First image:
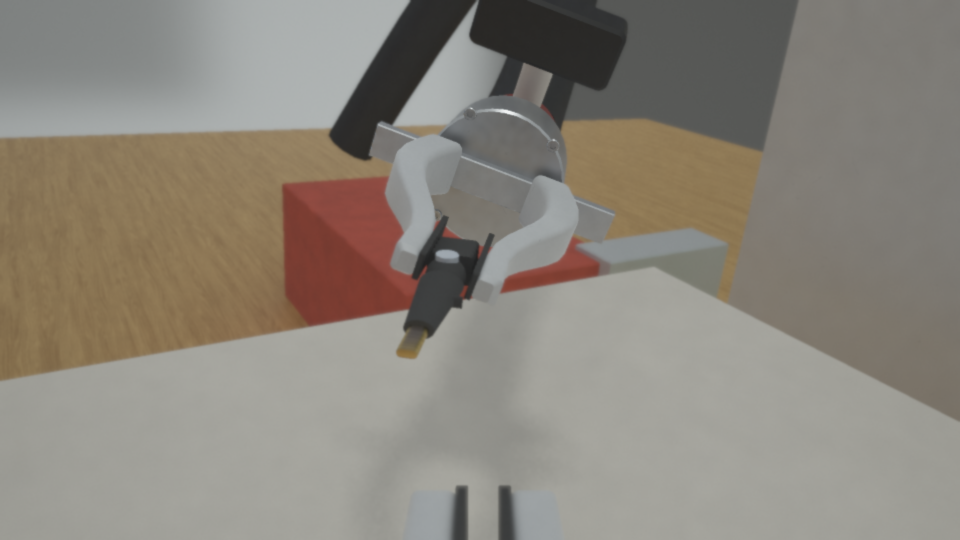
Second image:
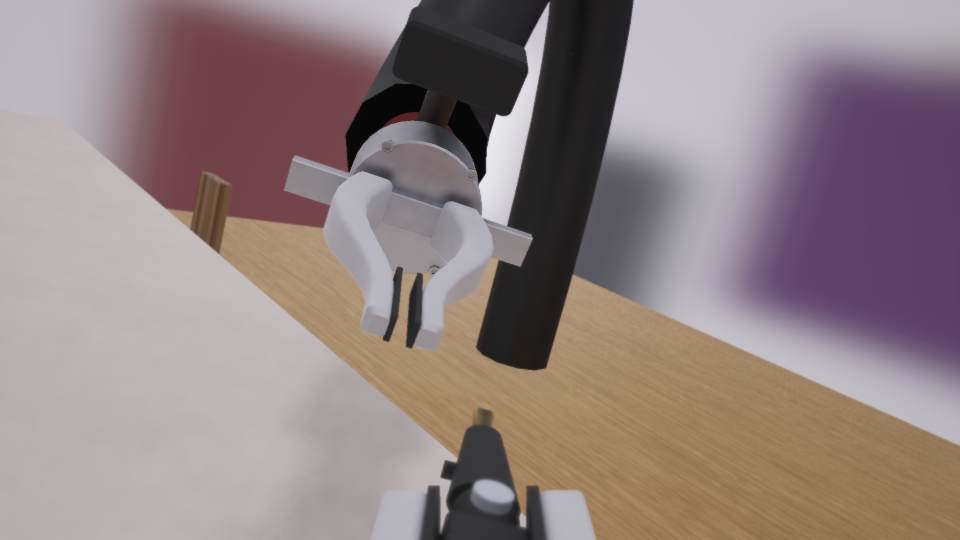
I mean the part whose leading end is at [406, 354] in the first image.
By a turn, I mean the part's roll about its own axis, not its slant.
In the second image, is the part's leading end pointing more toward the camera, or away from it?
away
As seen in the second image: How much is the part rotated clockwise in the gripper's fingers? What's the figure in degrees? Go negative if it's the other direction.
15
